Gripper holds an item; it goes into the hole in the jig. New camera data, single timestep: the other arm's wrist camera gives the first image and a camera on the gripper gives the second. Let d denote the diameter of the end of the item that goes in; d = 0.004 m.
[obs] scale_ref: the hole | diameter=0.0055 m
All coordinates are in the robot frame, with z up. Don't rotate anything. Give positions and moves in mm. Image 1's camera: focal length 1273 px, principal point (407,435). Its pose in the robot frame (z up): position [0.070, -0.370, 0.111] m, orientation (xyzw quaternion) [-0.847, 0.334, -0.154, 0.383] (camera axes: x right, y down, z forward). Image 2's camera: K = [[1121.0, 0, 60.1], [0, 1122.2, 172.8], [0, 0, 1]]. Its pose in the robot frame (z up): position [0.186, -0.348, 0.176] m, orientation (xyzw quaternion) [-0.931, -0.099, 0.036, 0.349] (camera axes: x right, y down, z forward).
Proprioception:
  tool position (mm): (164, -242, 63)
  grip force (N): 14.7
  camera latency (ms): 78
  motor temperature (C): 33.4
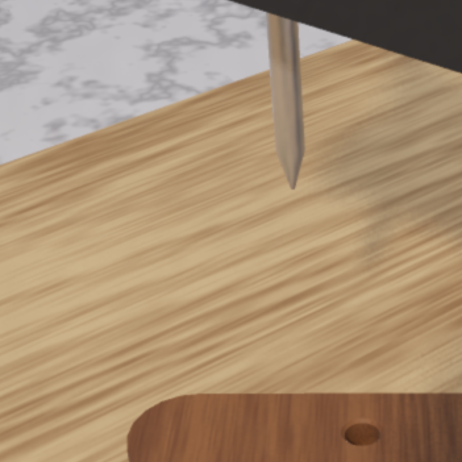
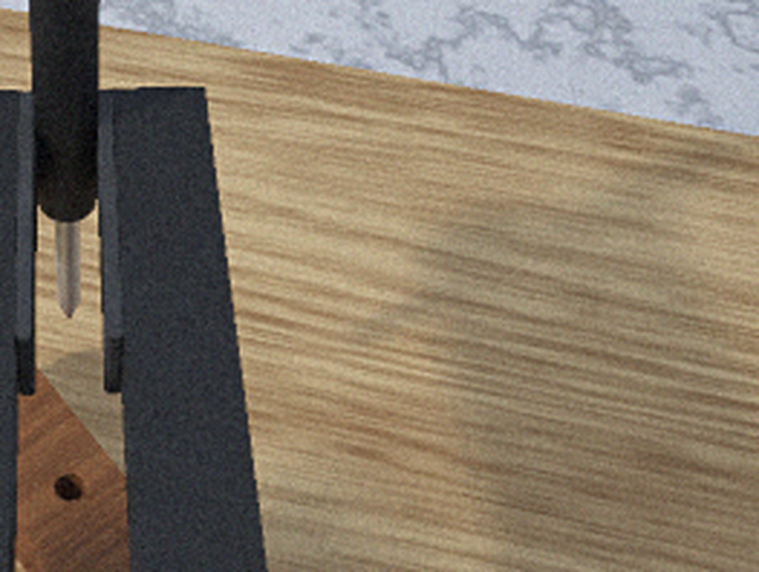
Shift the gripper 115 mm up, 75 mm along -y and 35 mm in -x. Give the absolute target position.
(129, -317, 178)

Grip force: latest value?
14.7 N

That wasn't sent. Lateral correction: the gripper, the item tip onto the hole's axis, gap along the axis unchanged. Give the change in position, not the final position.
(3, -10, 0)
